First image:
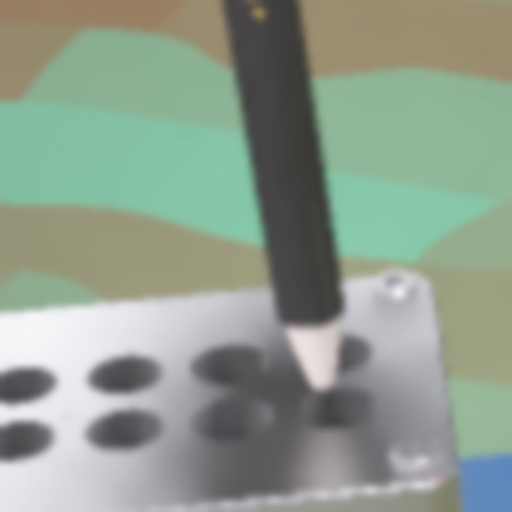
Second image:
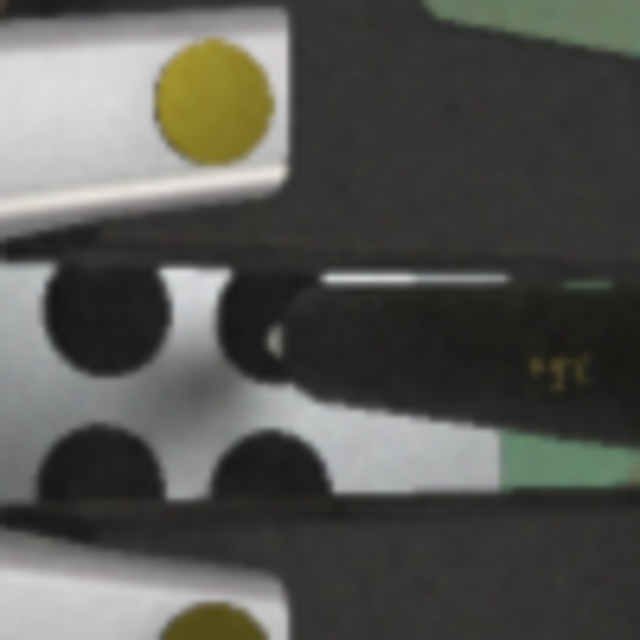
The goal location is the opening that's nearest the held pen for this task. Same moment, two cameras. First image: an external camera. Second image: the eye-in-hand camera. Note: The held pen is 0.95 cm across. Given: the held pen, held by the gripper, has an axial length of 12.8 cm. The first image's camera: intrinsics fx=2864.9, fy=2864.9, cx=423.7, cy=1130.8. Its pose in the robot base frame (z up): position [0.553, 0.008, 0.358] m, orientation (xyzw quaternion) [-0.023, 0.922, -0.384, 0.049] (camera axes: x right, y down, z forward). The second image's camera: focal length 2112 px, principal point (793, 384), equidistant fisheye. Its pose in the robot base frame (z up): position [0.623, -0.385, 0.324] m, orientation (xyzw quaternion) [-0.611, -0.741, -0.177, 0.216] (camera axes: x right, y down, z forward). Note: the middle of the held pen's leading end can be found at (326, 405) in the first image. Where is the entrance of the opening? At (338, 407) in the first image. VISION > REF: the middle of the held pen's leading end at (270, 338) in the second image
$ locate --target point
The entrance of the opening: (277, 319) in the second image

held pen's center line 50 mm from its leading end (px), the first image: (269, 51)
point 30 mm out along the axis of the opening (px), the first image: (316, 198)
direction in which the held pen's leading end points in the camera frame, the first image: [0.12, 0.68, 0.72]
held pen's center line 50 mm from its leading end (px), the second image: (552, 360)
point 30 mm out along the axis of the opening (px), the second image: (413, 306)
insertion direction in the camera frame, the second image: [-0.54, 0.00, 0.84]
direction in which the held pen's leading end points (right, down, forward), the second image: [-0.56, -0.05, 0.83]
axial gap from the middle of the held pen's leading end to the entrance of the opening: 0.0002 m
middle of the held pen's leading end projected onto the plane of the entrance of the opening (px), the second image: (270, 338)
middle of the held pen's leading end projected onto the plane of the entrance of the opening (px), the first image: (326, 407)
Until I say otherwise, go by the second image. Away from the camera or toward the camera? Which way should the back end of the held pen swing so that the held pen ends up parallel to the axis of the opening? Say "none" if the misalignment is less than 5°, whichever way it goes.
none
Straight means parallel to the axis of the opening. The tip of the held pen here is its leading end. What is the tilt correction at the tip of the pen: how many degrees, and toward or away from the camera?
2° away from the camera
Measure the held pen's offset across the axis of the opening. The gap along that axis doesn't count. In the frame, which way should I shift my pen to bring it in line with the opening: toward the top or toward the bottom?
top
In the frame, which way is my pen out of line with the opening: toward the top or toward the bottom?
bottom
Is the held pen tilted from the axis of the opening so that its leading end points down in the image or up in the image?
up
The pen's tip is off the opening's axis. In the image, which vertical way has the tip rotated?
Up
